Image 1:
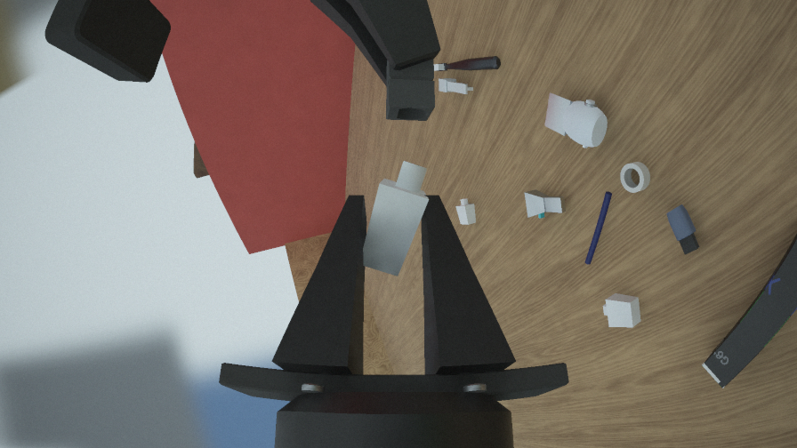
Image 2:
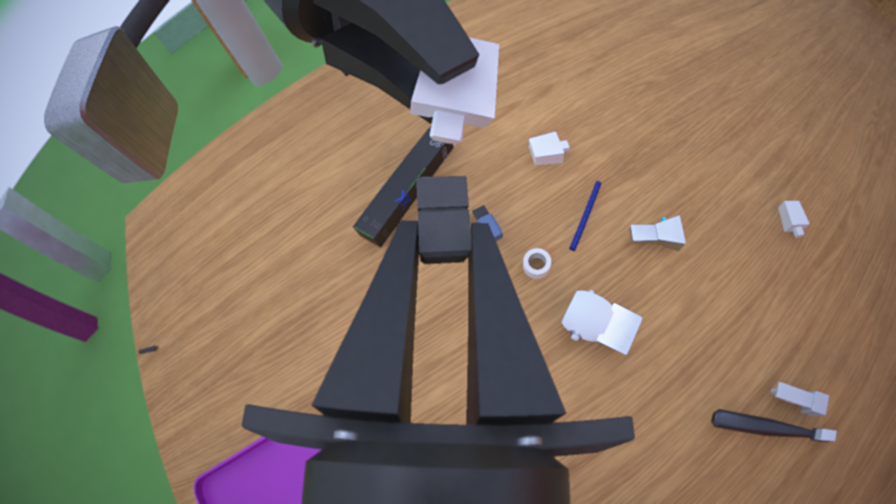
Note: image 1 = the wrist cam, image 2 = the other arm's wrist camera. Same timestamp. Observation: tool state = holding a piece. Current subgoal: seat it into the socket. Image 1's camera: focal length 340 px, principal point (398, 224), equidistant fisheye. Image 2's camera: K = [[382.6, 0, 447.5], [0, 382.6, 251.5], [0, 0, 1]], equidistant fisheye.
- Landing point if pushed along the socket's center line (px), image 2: (448, 186)
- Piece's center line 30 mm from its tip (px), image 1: (385, 245)
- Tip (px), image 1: (412, 163)
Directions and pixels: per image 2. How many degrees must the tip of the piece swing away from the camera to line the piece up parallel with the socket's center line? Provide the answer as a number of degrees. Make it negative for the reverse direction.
-16
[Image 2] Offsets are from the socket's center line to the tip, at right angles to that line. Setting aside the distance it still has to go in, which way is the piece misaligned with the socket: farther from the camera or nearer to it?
Farther
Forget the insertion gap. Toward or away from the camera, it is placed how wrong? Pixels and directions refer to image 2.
Too far away from the camera
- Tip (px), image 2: (445, 139)
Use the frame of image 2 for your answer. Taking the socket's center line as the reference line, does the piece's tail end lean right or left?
Right
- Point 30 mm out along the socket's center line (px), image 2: (435, 105)
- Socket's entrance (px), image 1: (409, 114)
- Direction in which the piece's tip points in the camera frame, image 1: [0.30, -0.93, -0.19]
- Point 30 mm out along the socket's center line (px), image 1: (409, 201)
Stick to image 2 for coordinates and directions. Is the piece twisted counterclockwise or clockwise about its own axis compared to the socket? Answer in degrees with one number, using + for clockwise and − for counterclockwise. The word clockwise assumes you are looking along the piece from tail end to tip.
-5
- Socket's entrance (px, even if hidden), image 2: (440, 185)
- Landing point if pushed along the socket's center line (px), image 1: (411, 116)
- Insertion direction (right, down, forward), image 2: [0.06, 0.98, -0.19]
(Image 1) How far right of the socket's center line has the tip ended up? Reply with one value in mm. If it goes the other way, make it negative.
0.9
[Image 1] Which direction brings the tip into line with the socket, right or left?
Left
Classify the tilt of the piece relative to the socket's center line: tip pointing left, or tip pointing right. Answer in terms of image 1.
Right
